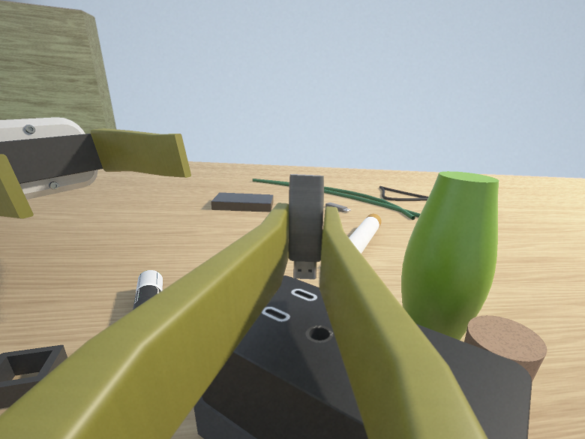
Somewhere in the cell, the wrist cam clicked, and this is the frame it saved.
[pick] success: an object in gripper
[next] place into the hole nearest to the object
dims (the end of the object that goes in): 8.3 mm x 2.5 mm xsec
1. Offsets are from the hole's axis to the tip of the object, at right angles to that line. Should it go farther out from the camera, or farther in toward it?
Farther out from the camera, 4 mm.

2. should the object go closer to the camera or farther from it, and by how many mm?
farther from the camera, 4 mm

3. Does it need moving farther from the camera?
Yes.

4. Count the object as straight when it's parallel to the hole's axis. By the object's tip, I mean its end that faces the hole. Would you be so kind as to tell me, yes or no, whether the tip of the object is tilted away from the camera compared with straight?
No

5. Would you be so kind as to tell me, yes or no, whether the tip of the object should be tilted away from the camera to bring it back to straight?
Yes

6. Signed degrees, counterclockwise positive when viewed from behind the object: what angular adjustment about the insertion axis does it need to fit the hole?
-32
